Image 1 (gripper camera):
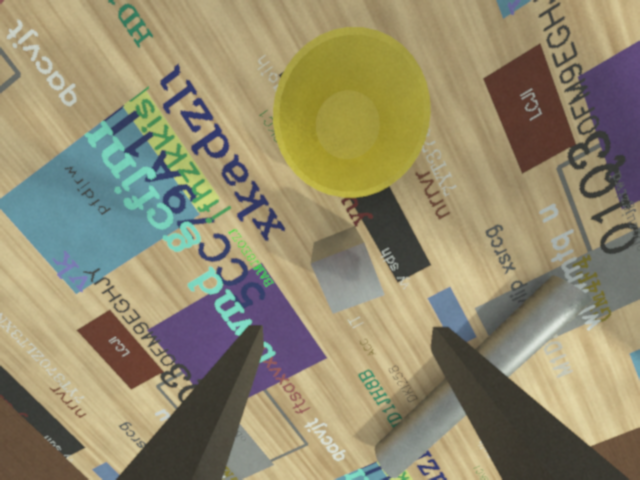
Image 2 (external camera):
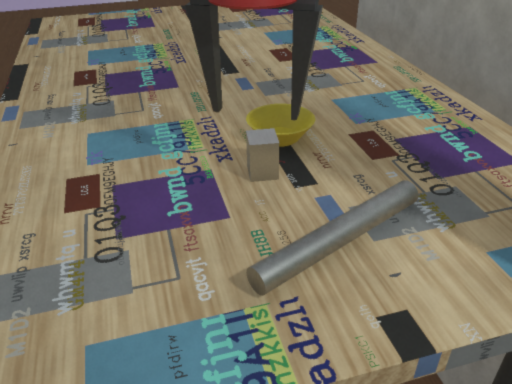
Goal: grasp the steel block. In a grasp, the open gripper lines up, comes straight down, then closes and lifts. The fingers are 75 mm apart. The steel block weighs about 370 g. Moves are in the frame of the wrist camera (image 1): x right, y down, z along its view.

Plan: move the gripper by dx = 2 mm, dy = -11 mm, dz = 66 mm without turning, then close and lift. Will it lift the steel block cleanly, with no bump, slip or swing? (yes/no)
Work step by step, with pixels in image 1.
Open fingertips: (286, 285) and (394, 286)
Their height above the table: 13 mm
Way in: clear.
The fingers overlap it by 34 mm from their tips.
They meet a corner or a slope.
That's too steep for friction to hold.
Answer: no

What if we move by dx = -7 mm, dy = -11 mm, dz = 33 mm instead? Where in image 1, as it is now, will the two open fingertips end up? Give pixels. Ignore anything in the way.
(263, 296) and (394, 297)

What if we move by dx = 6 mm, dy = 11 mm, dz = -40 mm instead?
(254, 422) and (510, 425)
